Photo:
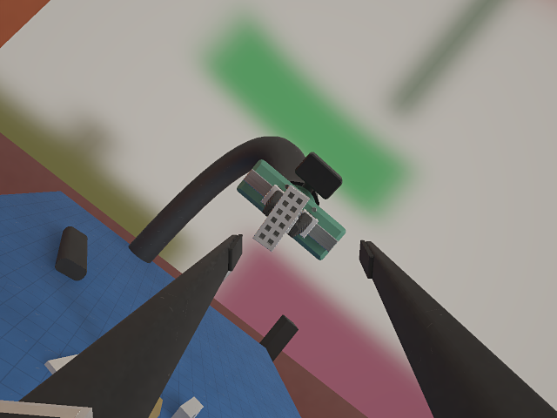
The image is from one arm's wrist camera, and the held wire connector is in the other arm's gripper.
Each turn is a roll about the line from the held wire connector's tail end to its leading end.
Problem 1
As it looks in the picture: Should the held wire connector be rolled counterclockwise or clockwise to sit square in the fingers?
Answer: Clockwise
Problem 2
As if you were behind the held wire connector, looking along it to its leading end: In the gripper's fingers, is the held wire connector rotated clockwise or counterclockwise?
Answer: Clockwise
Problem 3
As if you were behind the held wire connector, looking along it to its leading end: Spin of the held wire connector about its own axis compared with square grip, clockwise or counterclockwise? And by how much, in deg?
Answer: Clockwise, 5 degrees
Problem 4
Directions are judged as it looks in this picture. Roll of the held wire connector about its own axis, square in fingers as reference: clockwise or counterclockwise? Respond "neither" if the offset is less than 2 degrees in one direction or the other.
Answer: Counterclockwise
